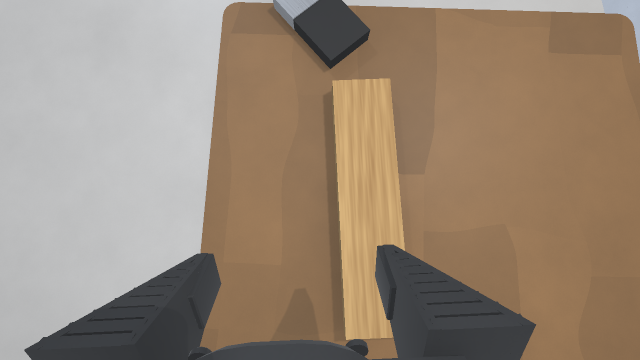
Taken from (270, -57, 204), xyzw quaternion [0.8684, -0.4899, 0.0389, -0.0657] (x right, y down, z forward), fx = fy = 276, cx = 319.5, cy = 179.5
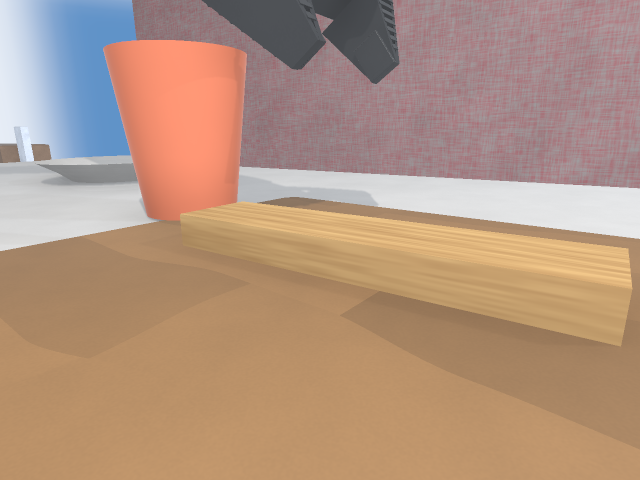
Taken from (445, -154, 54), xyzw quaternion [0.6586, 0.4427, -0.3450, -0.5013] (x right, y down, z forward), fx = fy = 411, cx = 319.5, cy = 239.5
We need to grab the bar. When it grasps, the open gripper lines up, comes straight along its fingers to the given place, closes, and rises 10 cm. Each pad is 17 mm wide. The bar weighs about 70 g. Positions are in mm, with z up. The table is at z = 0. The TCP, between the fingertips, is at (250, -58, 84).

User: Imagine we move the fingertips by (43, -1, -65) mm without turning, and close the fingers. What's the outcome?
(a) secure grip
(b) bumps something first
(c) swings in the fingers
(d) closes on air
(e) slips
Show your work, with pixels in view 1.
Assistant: Open fingertips: (290, 197) and (389, 192)
Their height above the table: 20 mm
Way in: a finger hits the bar at (391, 203).
Answer: b
